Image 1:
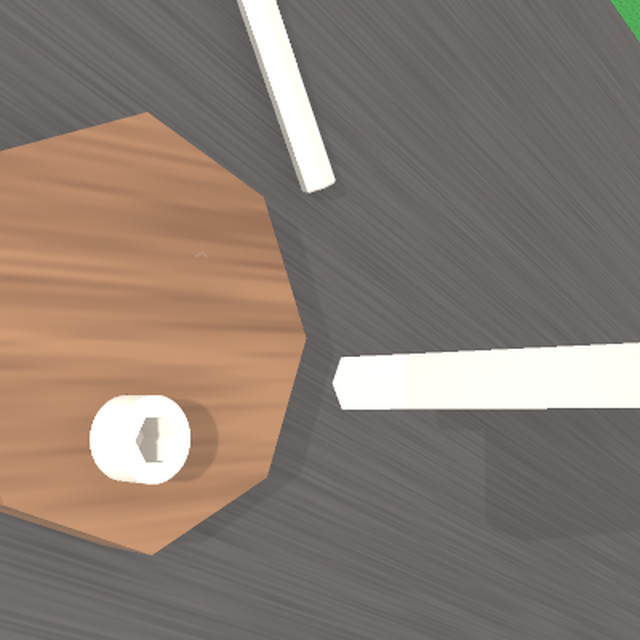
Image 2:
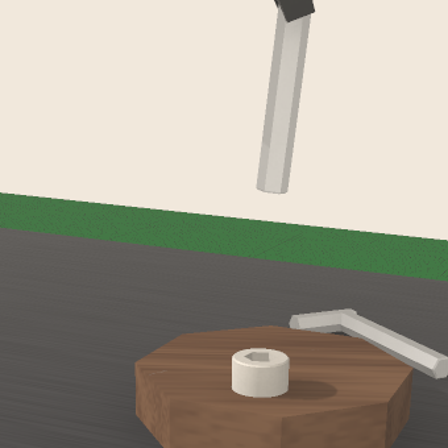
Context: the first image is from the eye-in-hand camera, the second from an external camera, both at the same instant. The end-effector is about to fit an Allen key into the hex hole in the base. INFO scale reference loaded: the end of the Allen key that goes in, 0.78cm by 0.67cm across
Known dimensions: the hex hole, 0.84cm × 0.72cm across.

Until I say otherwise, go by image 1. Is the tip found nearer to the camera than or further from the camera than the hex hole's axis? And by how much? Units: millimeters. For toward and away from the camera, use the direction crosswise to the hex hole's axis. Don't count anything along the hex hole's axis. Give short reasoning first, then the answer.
Image 1: tip at [347, 383], hex hole at [156, 439]
Image 2: tip at [271, 191], hex hole at [260, 356]
Let g be the gap along the axis, d the offset away from image 1's camera, and s the offset downward in image 1
s ≈ -8.7 mm
In image 1 it looks 24.2 mm out along the axis: 0.59 g + 0.81 d + 0.04 s = 24.2
In image 2 it looks 40.5 mm out along the axis: 0.95 g - 0.31 s = 40.5
Solving: g = 39.8 mm, d = 1.3 mm
Final answer: further, 1.3 mm
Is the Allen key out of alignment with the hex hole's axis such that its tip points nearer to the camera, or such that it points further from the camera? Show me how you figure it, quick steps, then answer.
Tip at [347, 383]
30 mm back along its center line: [563, 377]
If it were straight, that would be at [551, 380]
The difference has a component of 13.4 px further from the camera
At about 4.74 px/mm, that's 13.4 / 4.74 = 2.8 mm
Its rear end leans asin(2.8 / 30) = 5° that way, so its tip points nearer to the camera
Final answer: nearer
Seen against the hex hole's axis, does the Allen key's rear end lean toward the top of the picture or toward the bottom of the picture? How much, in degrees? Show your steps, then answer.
Tip at [347, 383]
30 mm back along its center line: [563, 377]
If it were straight, that would be at [551, 380]
The difference has a component of 4.4 px toward the top of the picture
At about 9.09 px/mm, that's 4.4 / 9.09 = 0.5 mm
Its rear end leans asin(0.5 / 30) = 1° that way, so its tip points toward the bottom of the picture
Final answer: up, 1°
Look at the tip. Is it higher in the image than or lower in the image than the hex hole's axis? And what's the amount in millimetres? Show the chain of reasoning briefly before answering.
Tip at [347, 383], hex hole at [156, 439]
Gap along the axis ≈ 39.8 mm
Pushed straight in, it lands at [164, 385]
Its miss has a component of 54.3 px toward the top of the picture
Scale that way ≈ 6.27 px/mm
Offset = 54.3 / 6.27 = 8.7 mm
Final answer: higher, 8.7 mm
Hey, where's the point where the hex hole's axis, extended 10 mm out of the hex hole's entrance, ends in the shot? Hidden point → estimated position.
[196, 441]
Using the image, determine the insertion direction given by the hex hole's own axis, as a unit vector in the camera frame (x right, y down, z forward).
[-0.71, 0.02, 0.70]
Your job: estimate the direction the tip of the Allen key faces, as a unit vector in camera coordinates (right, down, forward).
[-0.77, 0.03, 0.63]
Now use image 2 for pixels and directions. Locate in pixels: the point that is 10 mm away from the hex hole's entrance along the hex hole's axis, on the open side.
[262, 318]
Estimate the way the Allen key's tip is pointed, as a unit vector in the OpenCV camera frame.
[-0.14, 0.95, 0.28]
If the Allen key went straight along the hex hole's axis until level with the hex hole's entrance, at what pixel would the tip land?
[266, 346]
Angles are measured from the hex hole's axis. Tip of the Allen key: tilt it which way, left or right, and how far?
5° to the right
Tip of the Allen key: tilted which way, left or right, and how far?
5° to the left
